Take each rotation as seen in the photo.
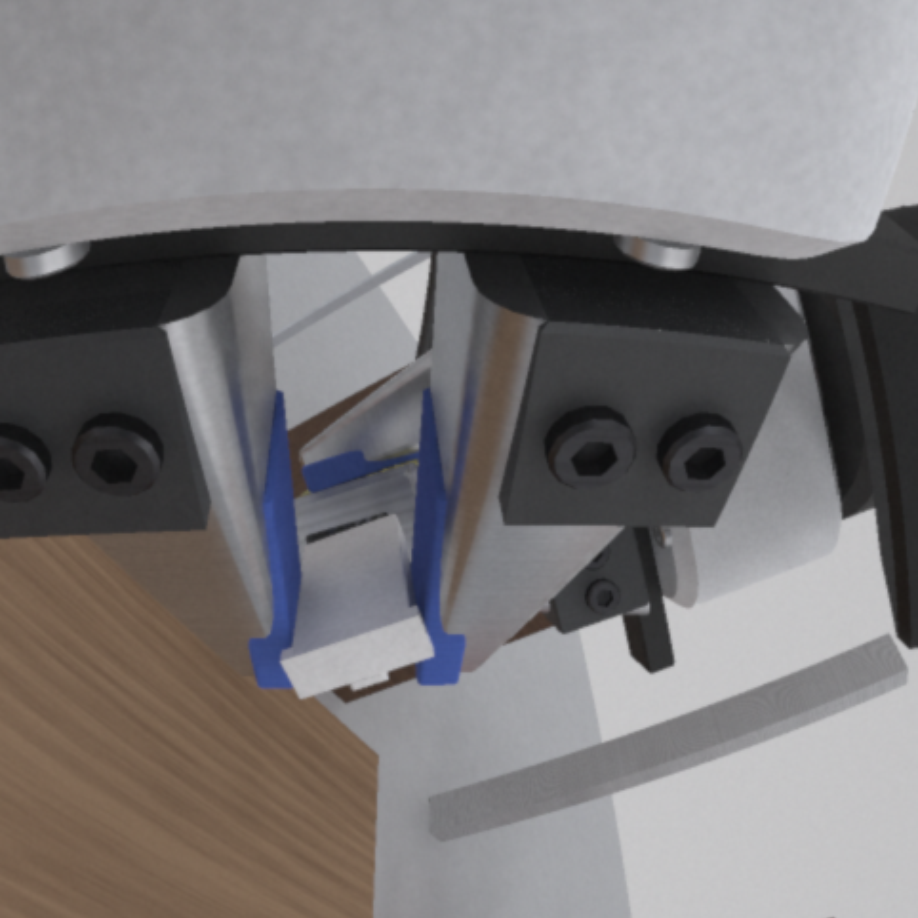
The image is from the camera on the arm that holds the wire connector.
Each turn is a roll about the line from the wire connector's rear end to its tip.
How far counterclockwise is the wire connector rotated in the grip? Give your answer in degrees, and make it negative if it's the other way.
20
